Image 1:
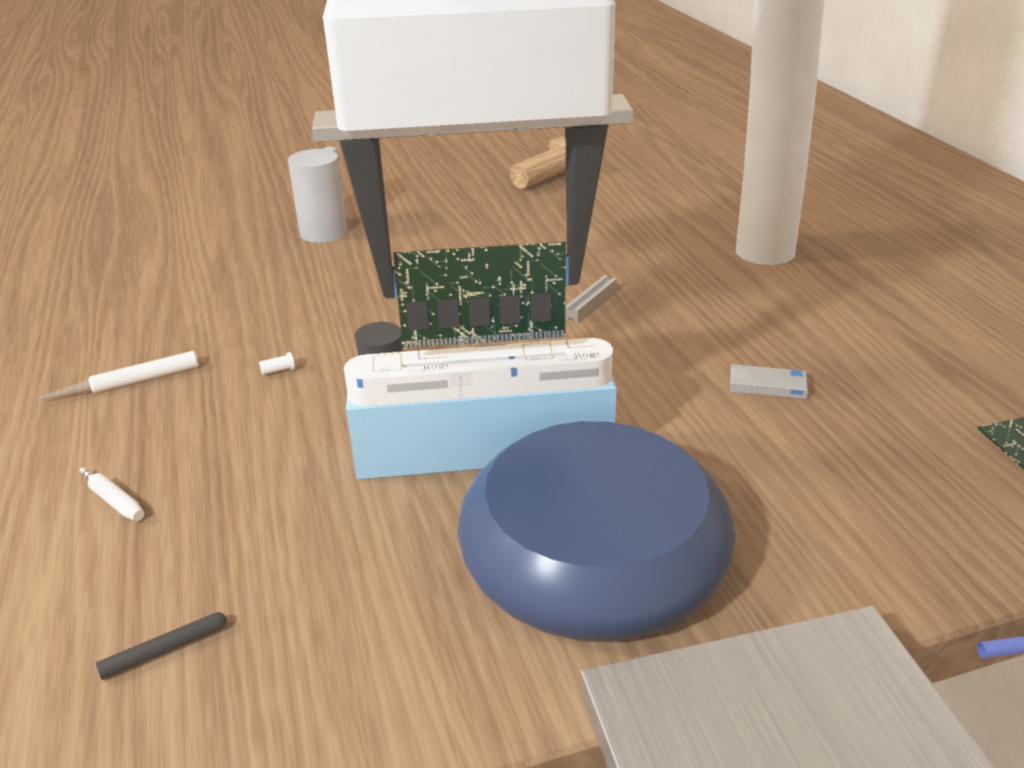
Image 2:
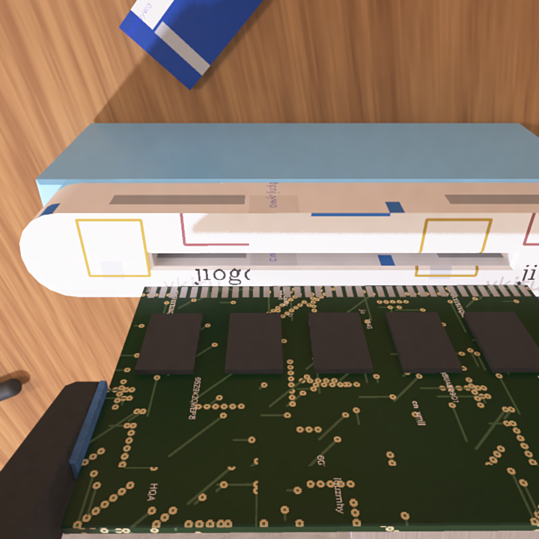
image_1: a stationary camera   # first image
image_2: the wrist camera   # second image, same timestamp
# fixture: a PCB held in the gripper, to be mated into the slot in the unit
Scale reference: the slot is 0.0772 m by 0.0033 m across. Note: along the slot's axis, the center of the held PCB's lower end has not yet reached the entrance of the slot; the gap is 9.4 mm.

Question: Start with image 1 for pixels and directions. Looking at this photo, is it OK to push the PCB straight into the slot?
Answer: Yes. It's lined up and straight, so slide it straight in.
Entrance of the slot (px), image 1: (486, 358)
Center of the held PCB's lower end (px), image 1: (484, 342)
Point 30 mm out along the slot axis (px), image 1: (483, 302)
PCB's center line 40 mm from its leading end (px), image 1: (480, 264)
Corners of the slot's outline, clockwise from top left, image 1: (403, 362), (566, 350), (567, 354), (403, 366)
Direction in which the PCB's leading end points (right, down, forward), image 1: [0.02, 0.83, 0.55]
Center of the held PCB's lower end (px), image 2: (335, 288)
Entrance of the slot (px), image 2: (332, 261)
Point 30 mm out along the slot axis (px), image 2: (352, 359)
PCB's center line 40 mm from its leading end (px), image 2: (372, 466)
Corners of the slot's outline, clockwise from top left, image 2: (151, 254), (515, 254), (511, 267), (153, 267)
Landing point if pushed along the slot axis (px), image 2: (330, 262)
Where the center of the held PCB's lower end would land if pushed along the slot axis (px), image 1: (485, 359)
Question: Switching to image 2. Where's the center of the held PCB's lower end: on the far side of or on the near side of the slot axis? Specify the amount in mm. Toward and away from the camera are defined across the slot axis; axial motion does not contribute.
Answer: Far side, 0.3 mm
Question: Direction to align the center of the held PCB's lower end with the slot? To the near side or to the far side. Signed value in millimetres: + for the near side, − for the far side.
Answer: 0.3
